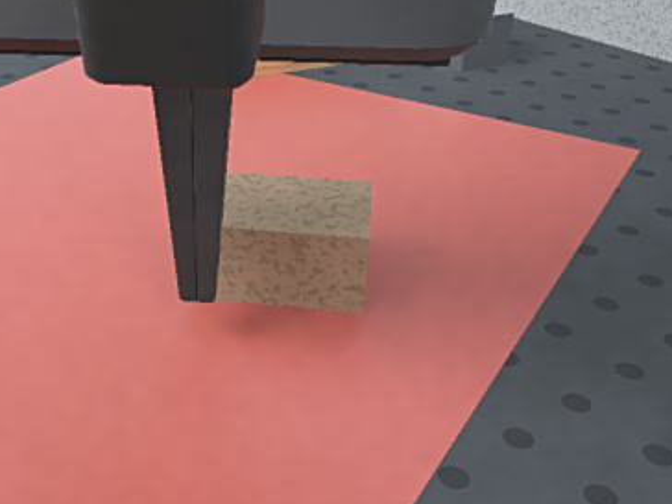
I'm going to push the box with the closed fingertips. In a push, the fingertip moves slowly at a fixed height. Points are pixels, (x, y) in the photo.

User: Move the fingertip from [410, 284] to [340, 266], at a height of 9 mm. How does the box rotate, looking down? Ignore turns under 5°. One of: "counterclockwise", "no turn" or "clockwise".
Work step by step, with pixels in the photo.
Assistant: In the photo, it goes mostly left.
The center of mass is at [282, 238]. Projected to the push's height, it's at [282, 251].
The push's line passes through the center of mass.
Pushing left, through the center of mass, slides it with almost no turn.
Answer: no turn
